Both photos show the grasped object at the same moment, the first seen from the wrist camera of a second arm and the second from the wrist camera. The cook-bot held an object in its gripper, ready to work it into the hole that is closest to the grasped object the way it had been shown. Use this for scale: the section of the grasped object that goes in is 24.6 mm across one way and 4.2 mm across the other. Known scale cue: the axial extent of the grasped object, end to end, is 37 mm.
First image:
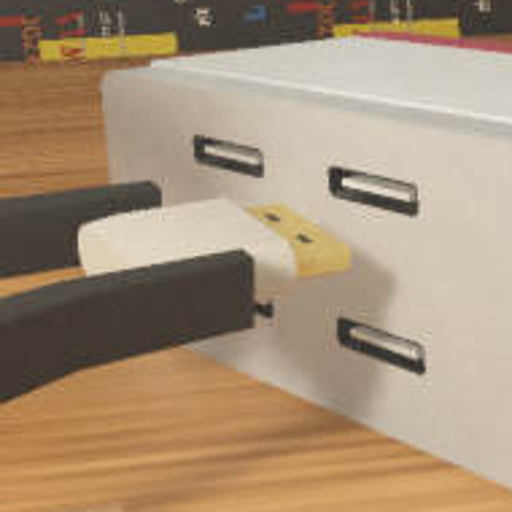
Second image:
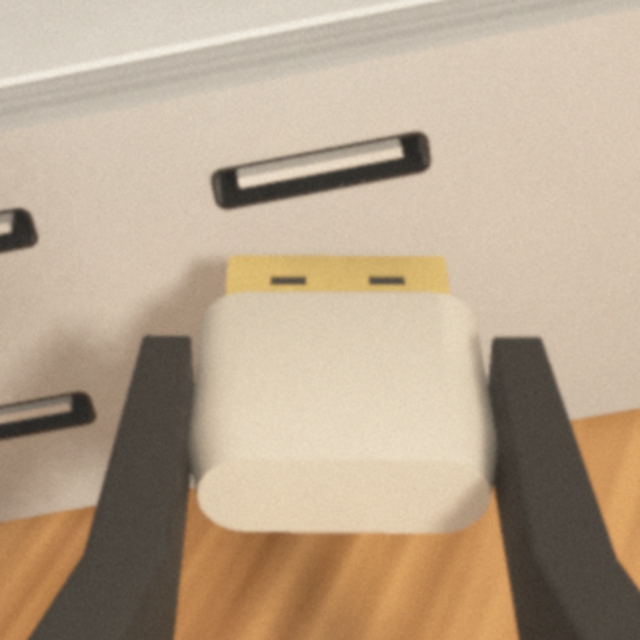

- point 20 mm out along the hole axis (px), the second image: (340, 263)
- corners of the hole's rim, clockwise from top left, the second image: (212, 173), (423, 133), (428, 168), (220, 208)
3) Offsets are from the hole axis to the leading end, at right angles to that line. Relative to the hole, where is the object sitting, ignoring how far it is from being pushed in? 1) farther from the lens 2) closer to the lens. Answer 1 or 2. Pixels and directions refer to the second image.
1
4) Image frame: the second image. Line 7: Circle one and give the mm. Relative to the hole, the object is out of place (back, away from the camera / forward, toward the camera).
Back, away from the camera, 6 mm
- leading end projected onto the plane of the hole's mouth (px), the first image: (371, 222)
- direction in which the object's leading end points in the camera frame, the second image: [0.04, -0.56, 0.83]
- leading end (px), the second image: (336, 269)
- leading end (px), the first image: (314, 235)
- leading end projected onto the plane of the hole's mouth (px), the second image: (324, 212)
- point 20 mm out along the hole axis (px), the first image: (276, 209)
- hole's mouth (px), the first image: (371, 190)
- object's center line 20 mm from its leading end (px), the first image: (208, 253)
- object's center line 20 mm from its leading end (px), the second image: (339, 380)
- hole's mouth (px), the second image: (320, 171)
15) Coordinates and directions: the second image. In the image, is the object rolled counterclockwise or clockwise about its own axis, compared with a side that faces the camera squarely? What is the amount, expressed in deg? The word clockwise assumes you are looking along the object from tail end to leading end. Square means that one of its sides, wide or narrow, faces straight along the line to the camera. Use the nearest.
2° clockwise
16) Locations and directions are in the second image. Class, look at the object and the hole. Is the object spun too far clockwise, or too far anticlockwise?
clockwise
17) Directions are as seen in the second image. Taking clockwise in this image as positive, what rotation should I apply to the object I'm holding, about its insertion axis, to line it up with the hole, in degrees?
-9°
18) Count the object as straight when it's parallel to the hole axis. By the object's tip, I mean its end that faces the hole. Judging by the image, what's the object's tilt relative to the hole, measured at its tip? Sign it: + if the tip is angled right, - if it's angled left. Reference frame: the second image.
5°
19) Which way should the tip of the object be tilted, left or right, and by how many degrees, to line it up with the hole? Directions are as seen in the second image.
Left, 5 degrees
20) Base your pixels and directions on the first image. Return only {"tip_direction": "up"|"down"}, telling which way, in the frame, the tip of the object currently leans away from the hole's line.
{"tip_direction": "down"}
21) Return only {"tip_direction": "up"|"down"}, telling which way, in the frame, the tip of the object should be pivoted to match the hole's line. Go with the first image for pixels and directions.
{"tip_direction": "up"}
